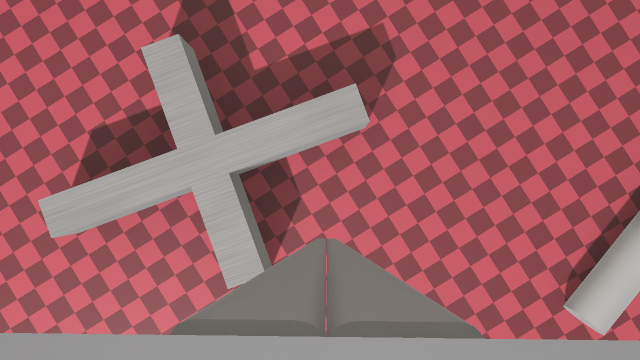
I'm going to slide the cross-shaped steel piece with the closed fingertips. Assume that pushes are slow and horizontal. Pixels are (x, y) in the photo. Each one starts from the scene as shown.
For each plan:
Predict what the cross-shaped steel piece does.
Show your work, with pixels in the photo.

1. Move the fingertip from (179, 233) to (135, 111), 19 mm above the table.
Center of mass: (209, 162)
Looking along the push, its line passes 23 mm left of the center of mass.
Pushing on the left turns it clockwise.
Answer: It slides, and turns clockwise by about 30° (seen from above).

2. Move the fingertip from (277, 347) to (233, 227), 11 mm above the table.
Center of mass: (209, 162)
The line of the push goes through the center of mass.
That leaves almost no lever to turn it.
Answer: It slides along with almost no turn.

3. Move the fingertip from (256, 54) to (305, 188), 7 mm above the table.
Center of mass: (209, 162)
Looking along the push, its line passes 39 mm left of the center of mass.
Pushing on the left turns it clockwise.
Answer: It slides, and turns clockwise by about 35° (seen from above).

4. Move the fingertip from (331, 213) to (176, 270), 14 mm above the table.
Center of mass: (209, 162)
Looking along the push, its line passes 44 mm left of the center of mass.
Pushing on the left turns it clockwise.
Answer: It slides, and turns clockwise by about 35° (seen from above).

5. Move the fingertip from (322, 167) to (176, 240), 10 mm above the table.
Center of mass: (209, 162)
Looking along the push, its line passes 27 mm left of the center of mass.
Pushing on the left turns it clockwise.
Answer: It slides, and turns clockwise by about 35° (seen from above).
